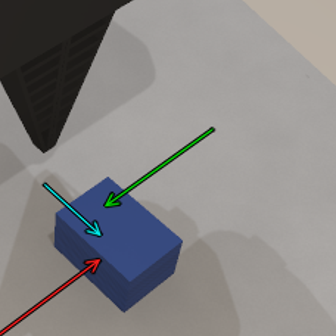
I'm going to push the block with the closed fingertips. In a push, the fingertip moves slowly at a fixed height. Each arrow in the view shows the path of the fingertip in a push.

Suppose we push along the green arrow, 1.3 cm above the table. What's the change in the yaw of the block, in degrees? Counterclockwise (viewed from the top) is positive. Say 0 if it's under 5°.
21
